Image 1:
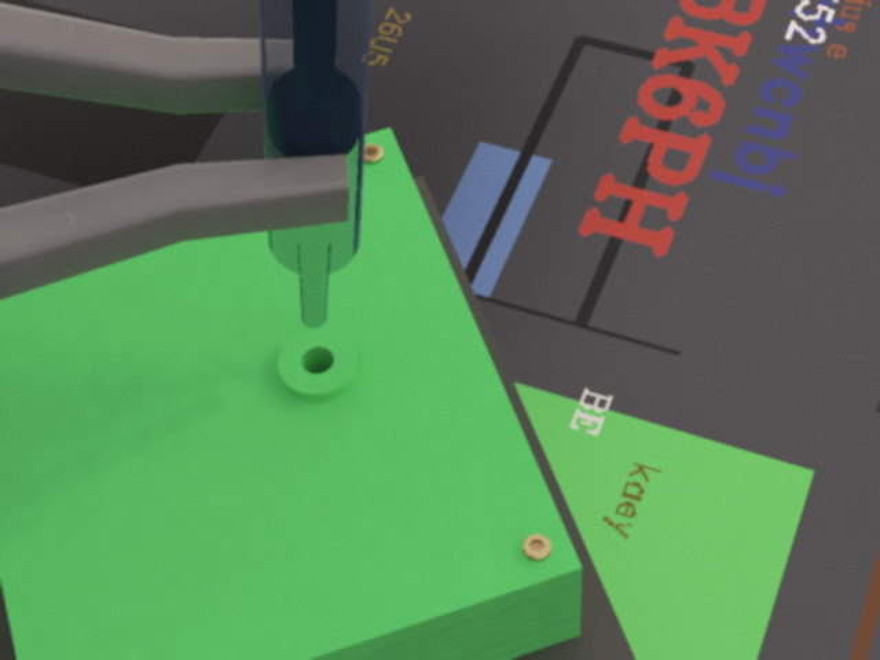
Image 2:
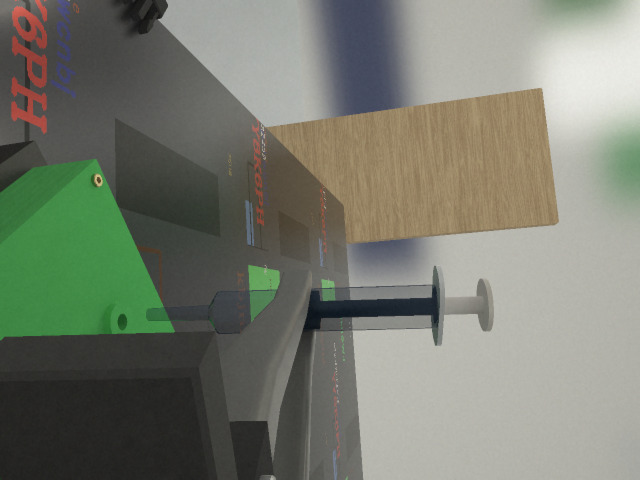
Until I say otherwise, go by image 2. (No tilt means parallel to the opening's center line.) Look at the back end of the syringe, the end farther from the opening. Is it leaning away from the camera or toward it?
Away
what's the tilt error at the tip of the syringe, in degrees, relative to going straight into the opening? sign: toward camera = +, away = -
+8°
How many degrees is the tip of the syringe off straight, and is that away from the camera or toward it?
8°, toward the camera
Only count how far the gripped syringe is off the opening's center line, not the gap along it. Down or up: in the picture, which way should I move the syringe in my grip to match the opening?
down
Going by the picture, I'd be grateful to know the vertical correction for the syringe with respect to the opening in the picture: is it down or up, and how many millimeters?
Down, 1.9 mm
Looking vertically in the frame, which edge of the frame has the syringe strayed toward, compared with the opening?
The top edge
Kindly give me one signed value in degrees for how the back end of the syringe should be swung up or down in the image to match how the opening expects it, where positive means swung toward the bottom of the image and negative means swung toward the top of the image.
-2°
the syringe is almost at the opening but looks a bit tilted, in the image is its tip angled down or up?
its tip is angled up.
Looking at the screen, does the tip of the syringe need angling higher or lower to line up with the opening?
Lower
